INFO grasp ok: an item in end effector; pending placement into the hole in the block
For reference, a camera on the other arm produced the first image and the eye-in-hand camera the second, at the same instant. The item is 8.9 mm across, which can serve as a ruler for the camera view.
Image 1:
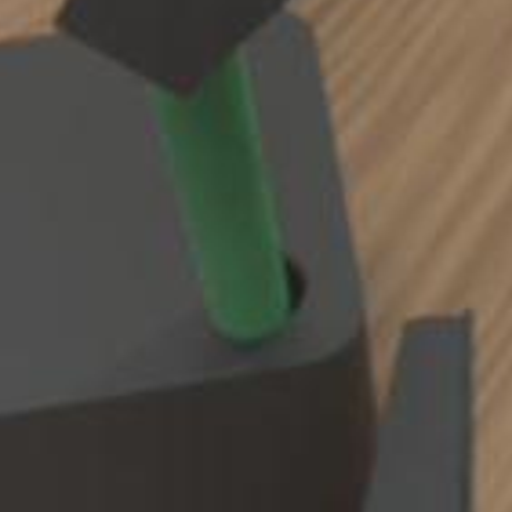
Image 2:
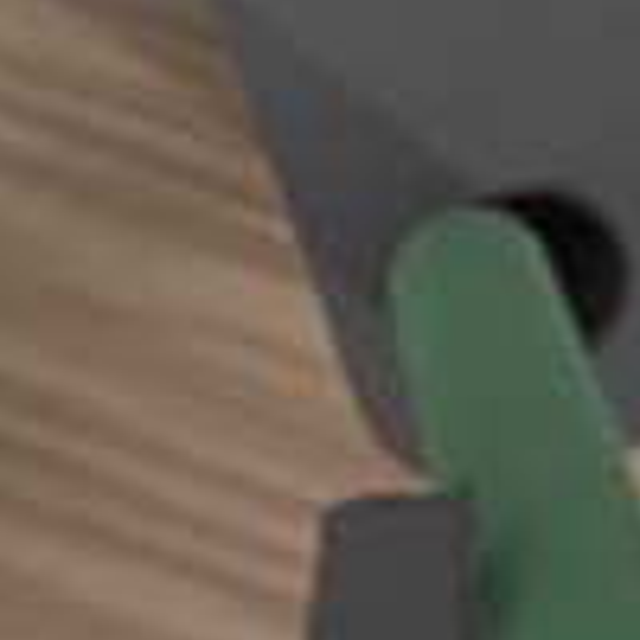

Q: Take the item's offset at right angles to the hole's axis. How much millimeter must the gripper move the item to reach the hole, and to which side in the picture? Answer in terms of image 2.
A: 3 mm to the right
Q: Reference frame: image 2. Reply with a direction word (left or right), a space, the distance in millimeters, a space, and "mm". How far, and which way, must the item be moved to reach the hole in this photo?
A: right 3 mm
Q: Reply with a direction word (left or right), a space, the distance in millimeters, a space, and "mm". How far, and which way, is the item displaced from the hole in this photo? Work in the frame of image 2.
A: left 3 mm
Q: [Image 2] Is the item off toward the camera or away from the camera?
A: toward the camera
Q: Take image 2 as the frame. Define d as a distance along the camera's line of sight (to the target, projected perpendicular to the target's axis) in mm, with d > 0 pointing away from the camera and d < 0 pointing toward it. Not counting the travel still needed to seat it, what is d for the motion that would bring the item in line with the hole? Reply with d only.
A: 1
